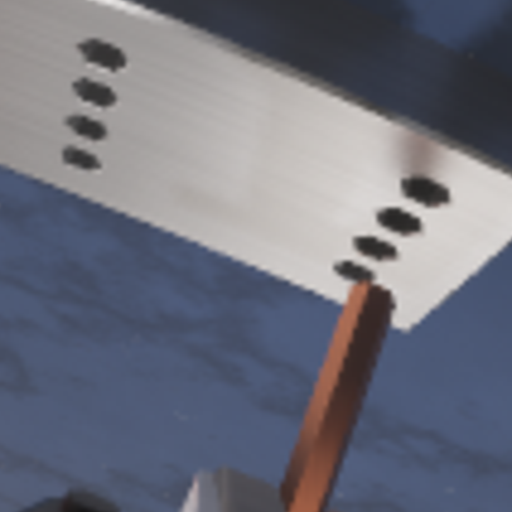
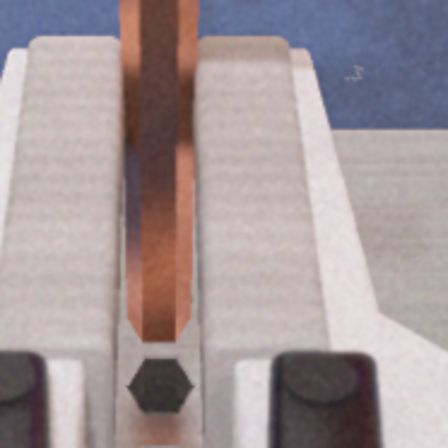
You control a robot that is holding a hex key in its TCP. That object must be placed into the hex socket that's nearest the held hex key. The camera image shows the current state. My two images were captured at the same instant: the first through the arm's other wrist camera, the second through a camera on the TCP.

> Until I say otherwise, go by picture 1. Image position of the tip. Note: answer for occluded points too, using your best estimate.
(374, 291)

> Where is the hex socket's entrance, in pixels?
(399, 222)

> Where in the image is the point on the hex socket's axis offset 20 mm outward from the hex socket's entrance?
(356, 356)

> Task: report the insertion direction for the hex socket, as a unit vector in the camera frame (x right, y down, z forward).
[0.34, -0.90, 0.26]

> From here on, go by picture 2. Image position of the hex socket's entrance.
(160, 384)

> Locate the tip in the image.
(158, 319)

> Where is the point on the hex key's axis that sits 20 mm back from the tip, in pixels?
(158, 206)

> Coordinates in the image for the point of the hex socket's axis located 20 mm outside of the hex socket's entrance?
(159, 289)

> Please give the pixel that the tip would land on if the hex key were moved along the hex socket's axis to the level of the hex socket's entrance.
(159, 364)

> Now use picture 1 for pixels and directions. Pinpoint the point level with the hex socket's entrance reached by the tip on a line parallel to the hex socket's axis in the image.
(394, 228)

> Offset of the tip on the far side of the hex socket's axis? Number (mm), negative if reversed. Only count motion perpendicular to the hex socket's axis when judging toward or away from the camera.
2

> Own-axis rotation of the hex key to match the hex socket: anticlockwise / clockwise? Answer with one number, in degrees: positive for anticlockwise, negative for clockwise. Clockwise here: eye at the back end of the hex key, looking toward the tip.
0.2

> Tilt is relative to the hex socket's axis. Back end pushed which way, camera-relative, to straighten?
Toward the camera.

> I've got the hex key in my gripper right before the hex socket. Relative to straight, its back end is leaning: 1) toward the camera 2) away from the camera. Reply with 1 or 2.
2

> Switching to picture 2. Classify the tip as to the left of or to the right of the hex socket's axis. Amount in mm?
0 mm
